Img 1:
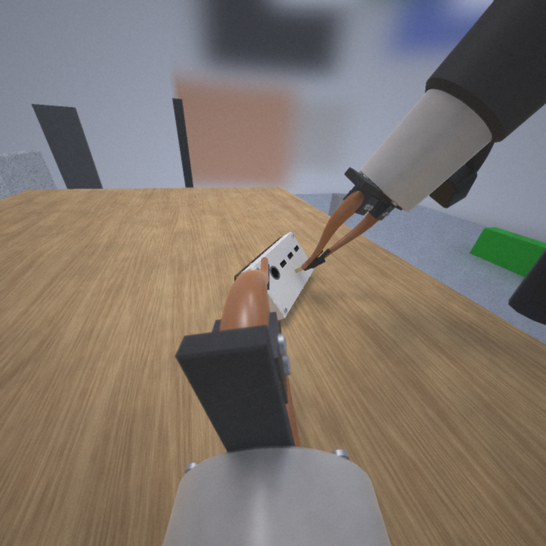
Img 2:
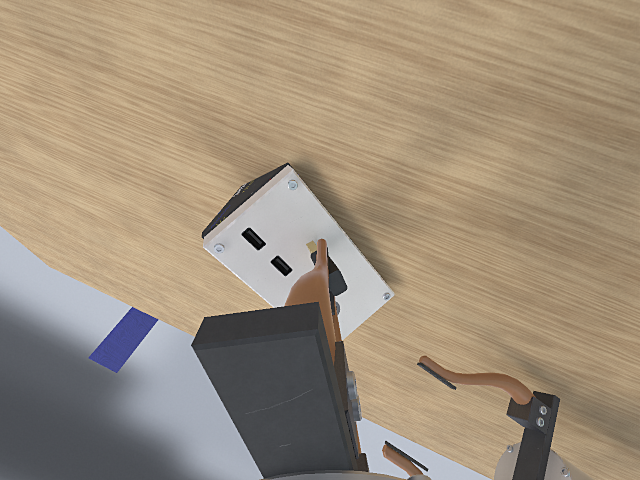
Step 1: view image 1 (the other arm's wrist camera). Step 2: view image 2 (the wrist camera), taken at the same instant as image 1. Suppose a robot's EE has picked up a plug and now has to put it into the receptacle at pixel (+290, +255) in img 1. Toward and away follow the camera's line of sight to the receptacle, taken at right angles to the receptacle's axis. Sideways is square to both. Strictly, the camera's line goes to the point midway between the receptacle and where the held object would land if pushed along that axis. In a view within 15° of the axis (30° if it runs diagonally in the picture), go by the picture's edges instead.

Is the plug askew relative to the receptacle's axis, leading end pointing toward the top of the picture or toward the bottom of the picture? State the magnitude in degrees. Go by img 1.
1° up
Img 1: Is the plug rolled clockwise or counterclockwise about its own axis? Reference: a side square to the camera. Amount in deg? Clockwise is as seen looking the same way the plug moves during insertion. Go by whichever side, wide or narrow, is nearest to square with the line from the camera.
Can't tell exactly from this view: somewhere between 20° clockwise and 26° counterclockwise. A closer look or another angle would help.
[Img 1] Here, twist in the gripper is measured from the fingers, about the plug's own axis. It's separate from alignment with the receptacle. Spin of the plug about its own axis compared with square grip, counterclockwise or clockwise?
Counterclockwise
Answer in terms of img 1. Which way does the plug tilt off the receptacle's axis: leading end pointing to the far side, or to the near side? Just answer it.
Far side
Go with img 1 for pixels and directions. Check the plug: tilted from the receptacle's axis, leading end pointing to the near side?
No
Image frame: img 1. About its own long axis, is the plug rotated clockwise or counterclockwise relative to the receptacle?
Clockwise
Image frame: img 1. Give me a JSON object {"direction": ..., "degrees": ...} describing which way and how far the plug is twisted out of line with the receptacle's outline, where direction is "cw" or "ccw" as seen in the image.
{"direction": "cw", "degrees": 14}
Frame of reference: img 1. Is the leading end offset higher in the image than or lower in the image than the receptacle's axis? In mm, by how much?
19.6 mm lower
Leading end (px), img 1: [297, 270]
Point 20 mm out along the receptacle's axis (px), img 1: [303, 248]
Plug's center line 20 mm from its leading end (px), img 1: [311, 264]
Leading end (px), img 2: [313, 250]
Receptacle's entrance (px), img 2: [281, 266]
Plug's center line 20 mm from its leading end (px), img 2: [325, 267]
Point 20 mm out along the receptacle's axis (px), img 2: [288, 283]
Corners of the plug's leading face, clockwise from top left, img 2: [305, 244], [312, 240], [320, 256], [313, 260]
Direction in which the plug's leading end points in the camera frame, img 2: [-0.35, -0.40, 0.85]
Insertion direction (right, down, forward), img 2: [-0.30, -0.34, 0.89]
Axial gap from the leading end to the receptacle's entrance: 0.6 mm
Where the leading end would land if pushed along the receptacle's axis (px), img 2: [312, 249]
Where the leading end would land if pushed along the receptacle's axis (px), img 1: [297, 270]
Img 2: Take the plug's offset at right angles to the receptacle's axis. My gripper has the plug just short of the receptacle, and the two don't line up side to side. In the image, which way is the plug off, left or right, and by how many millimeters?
Right, 19.6 mm
